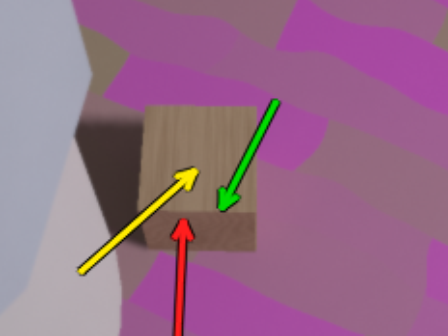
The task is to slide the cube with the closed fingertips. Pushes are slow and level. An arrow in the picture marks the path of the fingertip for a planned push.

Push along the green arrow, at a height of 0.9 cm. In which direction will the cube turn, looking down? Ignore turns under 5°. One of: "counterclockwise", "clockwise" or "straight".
clockwise
